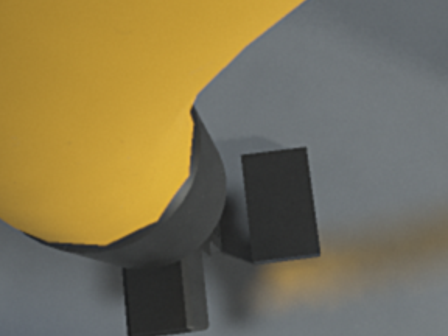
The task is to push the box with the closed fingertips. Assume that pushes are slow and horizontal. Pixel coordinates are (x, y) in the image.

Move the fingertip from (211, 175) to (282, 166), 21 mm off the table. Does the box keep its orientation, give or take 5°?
No.

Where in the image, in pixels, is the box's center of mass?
(280, 206)

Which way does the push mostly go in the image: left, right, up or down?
right
